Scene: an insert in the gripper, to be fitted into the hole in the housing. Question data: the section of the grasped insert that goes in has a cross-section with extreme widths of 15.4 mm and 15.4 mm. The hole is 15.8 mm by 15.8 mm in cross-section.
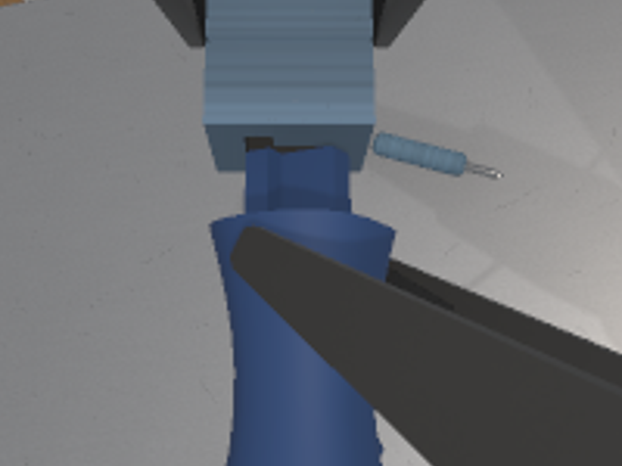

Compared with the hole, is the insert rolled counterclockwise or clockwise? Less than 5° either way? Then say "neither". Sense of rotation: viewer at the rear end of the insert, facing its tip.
counterclockwise

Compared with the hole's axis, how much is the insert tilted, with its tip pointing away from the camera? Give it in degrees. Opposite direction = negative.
-1.6

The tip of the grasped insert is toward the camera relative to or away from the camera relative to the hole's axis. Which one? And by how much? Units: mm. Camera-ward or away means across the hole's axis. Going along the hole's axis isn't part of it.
toward, 1.5 mm

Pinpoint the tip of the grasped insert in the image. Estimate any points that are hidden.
(304, 155)

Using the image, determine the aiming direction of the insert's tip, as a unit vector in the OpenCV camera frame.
[0.00, -0.97, 0.26]

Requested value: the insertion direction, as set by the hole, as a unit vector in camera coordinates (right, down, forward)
[0.00, -0.96, 0.28]

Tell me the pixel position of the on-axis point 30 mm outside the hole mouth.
(289, 315)

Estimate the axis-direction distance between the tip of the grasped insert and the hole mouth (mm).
1.3 mm

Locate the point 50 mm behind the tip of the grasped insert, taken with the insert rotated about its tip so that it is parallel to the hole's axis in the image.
(305, 444)

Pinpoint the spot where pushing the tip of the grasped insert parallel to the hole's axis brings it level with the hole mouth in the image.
(304, 148)

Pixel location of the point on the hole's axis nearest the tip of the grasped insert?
(289, 158)
